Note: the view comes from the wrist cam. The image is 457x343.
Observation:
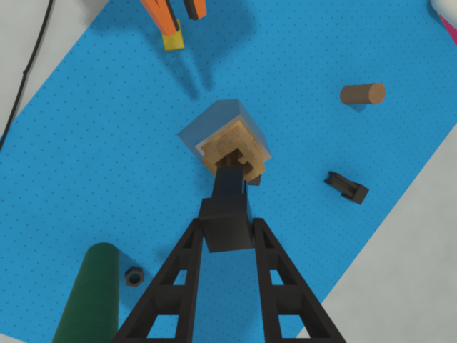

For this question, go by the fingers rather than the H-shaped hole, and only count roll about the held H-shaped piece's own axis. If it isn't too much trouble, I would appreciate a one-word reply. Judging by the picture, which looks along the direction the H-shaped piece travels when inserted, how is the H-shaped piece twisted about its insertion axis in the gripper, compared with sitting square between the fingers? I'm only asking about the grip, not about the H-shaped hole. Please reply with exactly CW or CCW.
CCW

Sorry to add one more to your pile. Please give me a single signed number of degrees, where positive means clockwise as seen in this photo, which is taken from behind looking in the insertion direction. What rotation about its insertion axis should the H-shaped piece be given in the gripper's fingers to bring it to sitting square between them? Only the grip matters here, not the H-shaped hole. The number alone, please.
12

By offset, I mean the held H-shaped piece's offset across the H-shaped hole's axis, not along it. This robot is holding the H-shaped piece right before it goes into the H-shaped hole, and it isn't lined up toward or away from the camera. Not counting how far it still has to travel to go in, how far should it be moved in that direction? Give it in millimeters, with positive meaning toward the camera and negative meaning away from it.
+1.8 mm

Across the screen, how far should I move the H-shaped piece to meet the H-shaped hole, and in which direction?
1.1 mm to the right

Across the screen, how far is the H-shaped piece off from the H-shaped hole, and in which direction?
1.1 mm to the left

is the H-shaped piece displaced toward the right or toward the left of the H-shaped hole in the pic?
toward the left

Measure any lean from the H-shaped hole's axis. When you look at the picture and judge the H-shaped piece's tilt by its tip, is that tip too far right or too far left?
The tip is too far right.

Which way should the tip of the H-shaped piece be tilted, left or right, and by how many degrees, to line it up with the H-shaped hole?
Left, 4 degrees

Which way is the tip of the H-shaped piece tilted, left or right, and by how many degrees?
Right, 4 degrees

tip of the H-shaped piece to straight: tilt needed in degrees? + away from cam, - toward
+3°

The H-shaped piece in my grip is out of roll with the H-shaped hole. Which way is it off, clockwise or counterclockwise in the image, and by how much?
Clockwise, by 25°.

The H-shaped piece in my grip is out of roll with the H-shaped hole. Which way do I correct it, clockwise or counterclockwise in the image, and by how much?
Counterclockwise, by 25°.

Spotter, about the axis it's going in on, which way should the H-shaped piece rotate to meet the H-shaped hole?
Counterclockwise
